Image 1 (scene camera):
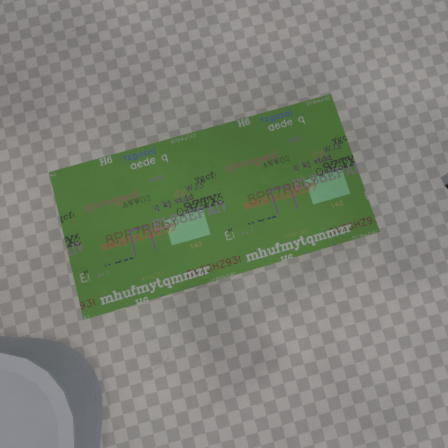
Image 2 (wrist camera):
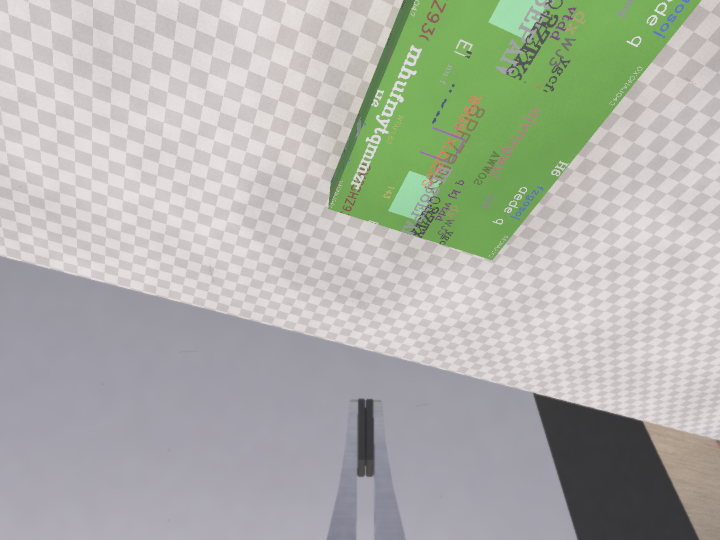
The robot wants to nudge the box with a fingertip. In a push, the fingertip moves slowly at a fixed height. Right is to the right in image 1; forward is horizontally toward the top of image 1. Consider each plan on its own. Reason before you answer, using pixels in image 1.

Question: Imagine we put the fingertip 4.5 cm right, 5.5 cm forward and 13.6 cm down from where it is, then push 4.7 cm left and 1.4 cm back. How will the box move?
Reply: Center of mass: (213, 205)
Path: (388, 154) to (320, 174)
The line of the push goes through the center of mass.
That leaves almost no lever to turn it.
Answer: It slides along with almost no turn.

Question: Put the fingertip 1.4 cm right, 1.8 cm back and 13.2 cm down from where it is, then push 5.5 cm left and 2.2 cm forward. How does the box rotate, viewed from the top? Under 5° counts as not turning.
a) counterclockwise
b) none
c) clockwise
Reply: Center of mass: (213, 205)
Path: (351, 260) to (265, 226)
The line of the push goes through the center of mass.
The fingertip meets that side 52° from head-on, so it slides along it, and the force ends up right of the center of mass.
That turns it counterclockwise.
Answer: a

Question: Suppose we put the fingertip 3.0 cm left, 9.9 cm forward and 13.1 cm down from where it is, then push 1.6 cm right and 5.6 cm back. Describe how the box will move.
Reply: Center of mass: (213, 205)
Path: (279, 89) to (305, 168)
Looking along the push, its line passes 6.6 cm left of the center of mass.
Pushing on the left turns it clockwise.
Answer: It slides, and turns clockwise by about 20° (seen from above).

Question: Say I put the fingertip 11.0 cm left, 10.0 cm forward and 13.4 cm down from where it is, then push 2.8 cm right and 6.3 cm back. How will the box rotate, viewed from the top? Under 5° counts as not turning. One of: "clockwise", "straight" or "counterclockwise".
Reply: Center of mass: (213, 205)
Path: (163, 90) to (203, 177)
Looking along the push, its line passes 0.2 cm left of the center of mass.
That leaves almost no lever to turn it.
Answer: straight
